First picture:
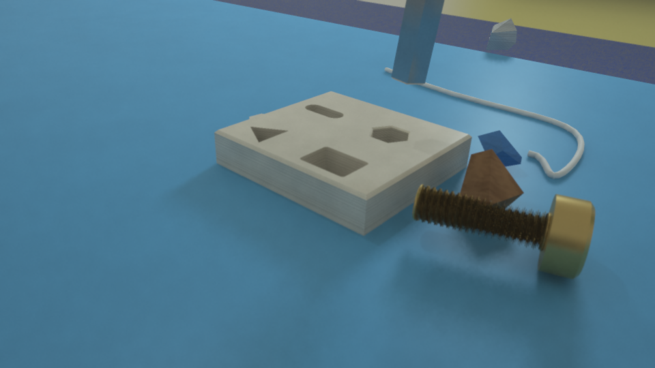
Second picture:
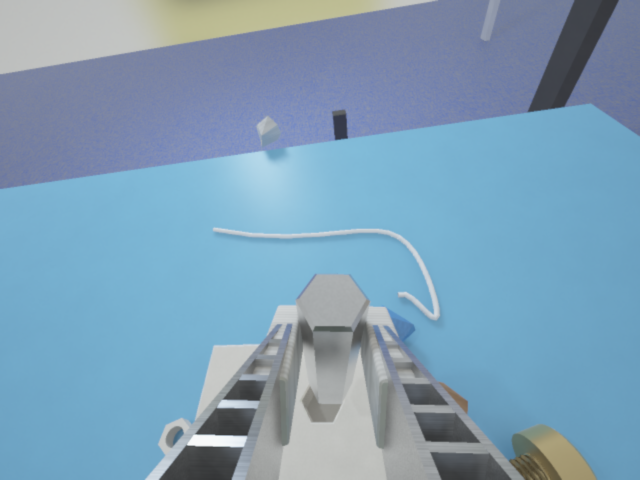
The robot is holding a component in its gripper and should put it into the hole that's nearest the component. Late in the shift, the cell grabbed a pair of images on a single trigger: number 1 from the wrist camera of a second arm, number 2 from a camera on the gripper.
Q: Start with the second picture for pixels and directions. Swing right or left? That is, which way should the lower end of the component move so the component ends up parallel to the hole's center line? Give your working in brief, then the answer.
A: Lower end at (330,383)
50 mm back along its center line: (331,347)
If it were straight, that would be at (318,349)
The difference has a component of 13.0 px right
At about 2.42 px/mm, that's 13.0 / 2.42 = 5.4 mm
Its rear end leans asin(5.4 / 50) = 6° that way, so its lower end points left
So: right

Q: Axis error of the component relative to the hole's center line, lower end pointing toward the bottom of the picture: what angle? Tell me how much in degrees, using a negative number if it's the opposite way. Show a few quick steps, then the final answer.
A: Lower end at (330,383)
50 mm back along its center line: (331,347)
If it were straight, that would be at (318,349)
The difference has a component of 1.6 px toward the top of the picture
At about 2.44 px/mm, that's 1.6 / 2.44 = 0.7 mm
Its rear end leans asin(0.7 / 50) = 1° that way, so its lower end points toward the bottom of the picture
So: 1
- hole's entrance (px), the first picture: (390,133)
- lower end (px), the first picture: (408,78)
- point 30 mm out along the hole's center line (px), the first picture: (394,89)
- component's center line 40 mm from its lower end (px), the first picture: (422,11)
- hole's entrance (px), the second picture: (322,400)
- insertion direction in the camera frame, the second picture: [0.12, 0.65, 0.75]
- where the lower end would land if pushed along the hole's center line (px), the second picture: (336,400)
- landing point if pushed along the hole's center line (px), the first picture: (401,137)
